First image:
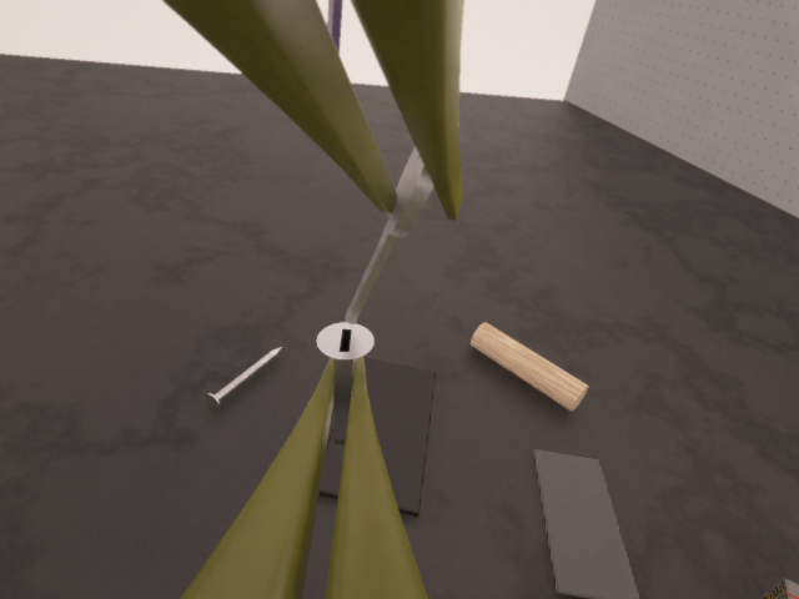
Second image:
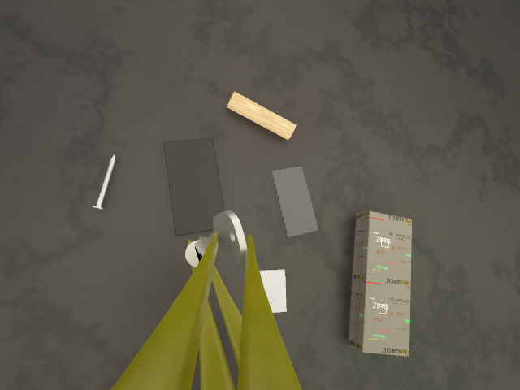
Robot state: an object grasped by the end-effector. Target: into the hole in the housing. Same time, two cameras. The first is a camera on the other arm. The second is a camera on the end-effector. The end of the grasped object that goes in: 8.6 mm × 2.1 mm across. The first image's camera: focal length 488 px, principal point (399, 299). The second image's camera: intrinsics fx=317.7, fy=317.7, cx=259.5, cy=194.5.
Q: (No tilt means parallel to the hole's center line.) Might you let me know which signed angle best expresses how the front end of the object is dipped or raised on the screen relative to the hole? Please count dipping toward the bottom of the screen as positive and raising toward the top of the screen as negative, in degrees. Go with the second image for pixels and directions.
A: +3°
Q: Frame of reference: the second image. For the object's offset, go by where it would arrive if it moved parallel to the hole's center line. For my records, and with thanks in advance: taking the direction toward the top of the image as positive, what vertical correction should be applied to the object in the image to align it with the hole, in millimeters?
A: -4.5 mm
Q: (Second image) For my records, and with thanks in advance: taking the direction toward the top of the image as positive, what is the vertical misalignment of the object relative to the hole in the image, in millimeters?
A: +4.5 mm
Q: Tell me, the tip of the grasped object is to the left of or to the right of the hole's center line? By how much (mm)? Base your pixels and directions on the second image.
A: Left, 1.3 mm
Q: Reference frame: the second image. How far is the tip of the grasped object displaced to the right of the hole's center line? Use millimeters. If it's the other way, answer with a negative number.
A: -1.3
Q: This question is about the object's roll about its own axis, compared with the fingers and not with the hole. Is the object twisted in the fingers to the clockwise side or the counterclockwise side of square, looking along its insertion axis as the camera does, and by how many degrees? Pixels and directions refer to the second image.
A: the counterclockwise side, 21 degrees
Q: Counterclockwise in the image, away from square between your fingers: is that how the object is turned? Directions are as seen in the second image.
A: Yes
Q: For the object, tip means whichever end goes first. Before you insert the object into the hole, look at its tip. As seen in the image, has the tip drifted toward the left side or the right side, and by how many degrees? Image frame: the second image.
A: The left side, 19 degrees
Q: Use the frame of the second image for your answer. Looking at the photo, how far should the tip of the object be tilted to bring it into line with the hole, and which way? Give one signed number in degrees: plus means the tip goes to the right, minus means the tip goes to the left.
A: 19°
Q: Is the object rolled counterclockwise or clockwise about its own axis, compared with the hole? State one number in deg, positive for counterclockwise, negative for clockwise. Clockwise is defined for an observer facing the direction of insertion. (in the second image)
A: -1
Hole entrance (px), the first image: (345, 340)
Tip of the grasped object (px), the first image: (348, 320)
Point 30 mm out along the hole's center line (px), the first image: (347, 236)
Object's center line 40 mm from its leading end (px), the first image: (411, 190)
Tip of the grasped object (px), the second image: (197, 244)
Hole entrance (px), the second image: (199, 253)
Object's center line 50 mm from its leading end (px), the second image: (236, 235)
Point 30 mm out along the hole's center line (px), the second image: (198, 253)
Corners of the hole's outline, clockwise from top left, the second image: (194, 246), (198, 244), (203, 260), (199, 262)
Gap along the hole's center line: 2.9 mm
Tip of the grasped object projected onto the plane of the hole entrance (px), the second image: (197, 245)
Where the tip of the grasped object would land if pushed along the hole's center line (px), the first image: (348, 328)
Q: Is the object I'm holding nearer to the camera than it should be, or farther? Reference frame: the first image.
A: It's farther than it should be.
